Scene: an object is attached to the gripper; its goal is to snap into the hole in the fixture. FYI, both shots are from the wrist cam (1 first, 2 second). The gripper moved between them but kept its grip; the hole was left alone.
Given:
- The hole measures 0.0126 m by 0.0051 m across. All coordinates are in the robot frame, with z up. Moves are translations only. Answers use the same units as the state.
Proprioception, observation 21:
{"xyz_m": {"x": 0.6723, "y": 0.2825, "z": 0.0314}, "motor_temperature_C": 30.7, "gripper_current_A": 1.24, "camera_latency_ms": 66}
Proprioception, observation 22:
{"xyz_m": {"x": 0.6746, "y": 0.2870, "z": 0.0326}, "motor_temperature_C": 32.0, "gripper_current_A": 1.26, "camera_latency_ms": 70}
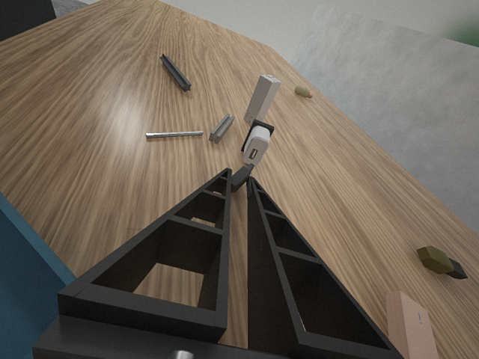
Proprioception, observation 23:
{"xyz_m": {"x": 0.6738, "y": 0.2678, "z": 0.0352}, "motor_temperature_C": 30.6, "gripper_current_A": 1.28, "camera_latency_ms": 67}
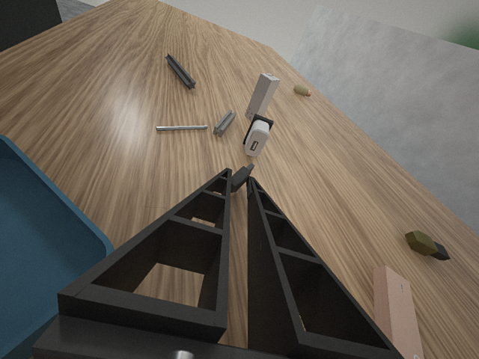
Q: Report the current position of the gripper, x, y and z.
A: {"x": 0.6738, "y": 0.2678, "z": 0.0352}
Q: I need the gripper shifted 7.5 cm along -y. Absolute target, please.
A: {"x": 0.6738, "y": 0.1928, "z": 0.0352}
